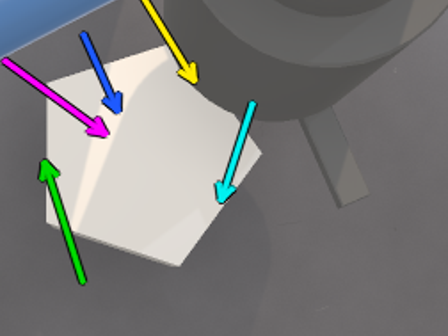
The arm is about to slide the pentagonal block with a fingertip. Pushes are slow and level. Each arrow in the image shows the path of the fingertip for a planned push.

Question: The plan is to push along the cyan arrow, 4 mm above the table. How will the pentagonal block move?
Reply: It slides, and turns clockwise by about 30° (seen from above).
